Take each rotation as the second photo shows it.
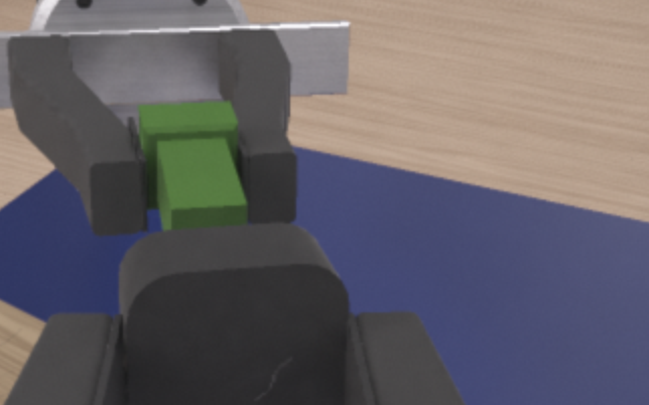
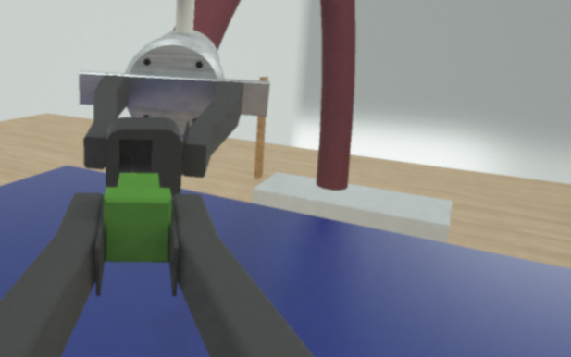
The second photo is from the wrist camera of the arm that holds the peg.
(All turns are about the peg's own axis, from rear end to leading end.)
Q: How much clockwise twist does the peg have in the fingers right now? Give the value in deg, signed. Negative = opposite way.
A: 0.0
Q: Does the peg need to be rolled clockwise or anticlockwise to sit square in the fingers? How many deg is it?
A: 0.0°
